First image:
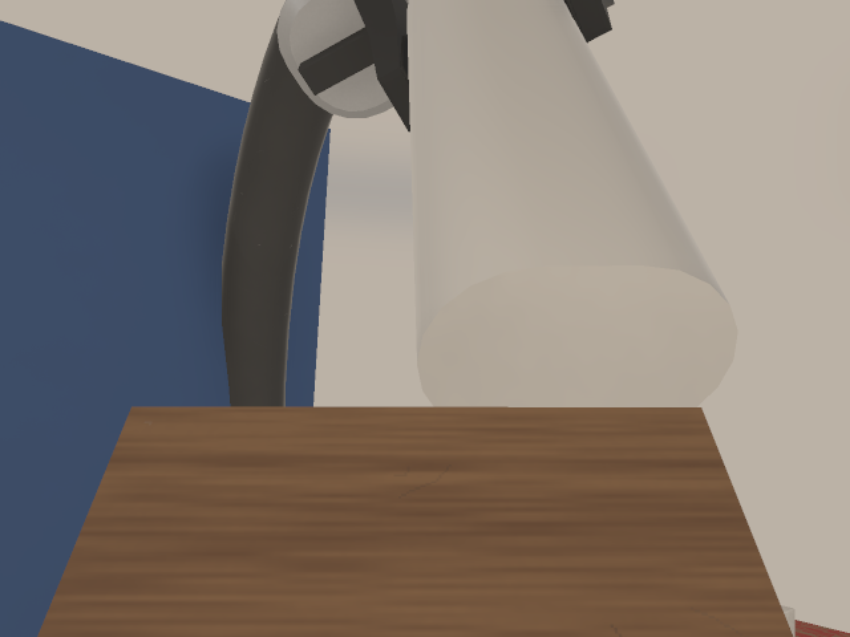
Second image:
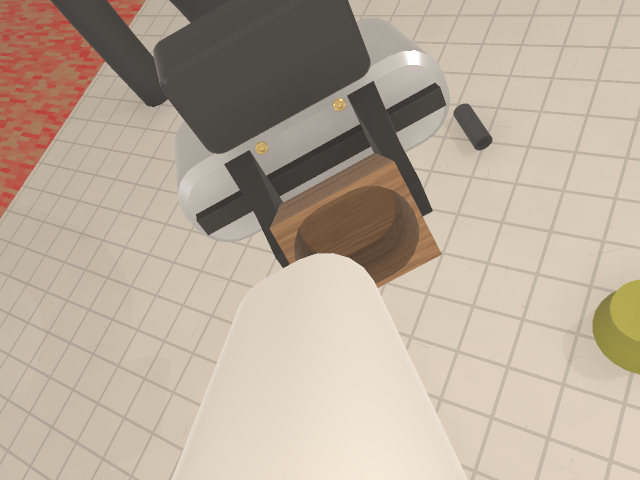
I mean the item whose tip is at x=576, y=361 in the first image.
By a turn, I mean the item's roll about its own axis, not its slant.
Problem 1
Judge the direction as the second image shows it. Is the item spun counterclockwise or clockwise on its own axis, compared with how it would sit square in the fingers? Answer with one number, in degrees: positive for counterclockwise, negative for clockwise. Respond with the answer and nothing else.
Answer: 29
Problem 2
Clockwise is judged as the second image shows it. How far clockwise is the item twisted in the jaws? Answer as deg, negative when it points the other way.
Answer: -29
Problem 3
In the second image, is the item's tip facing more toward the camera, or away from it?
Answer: Away
